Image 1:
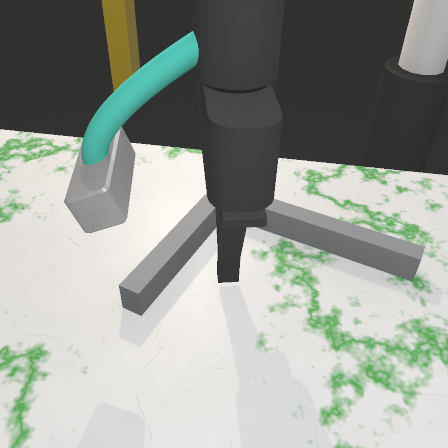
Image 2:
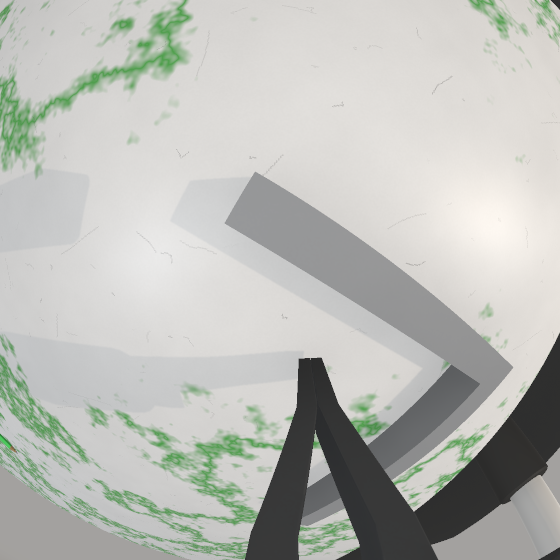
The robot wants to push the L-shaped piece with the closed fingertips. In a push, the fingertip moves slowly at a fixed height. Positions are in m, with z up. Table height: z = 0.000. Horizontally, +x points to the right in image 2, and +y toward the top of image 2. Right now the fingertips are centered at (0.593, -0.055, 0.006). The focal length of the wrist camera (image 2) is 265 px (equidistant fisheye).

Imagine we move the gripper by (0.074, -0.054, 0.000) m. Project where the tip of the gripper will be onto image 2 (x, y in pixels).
(429, 433)

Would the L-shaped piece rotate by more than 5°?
No.
